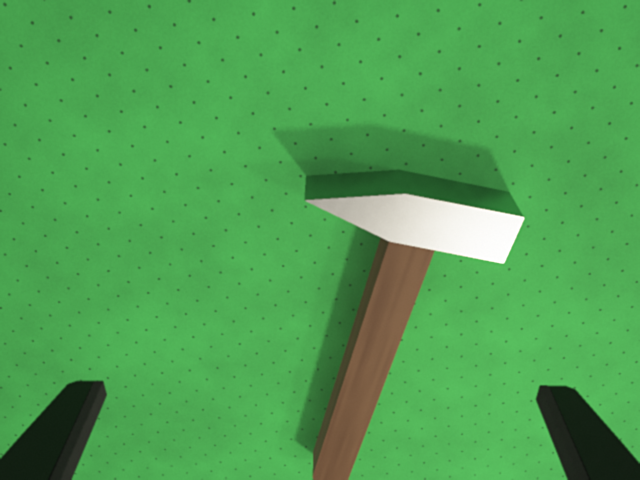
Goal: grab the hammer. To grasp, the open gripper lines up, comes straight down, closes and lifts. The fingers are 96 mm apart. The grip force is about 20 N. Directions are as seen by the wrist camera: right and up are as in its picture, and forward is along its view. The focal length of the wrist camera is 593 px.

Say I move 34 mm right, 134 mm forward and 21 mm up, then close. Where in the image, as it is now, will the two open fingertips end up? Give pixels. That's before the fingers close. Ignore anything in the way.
[289, 266] and [502, 268]

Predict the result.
It's held firmly, and lifts cleanly.

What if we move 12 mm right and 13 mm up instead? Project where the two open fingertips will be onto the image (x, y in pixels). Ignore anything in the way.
[158, 326] and [589, 331]

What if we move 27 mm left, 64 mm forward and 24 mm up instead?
[94, 267] and [383, 270]

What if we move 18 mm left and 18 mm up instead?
[26, 307] and [456, 312]
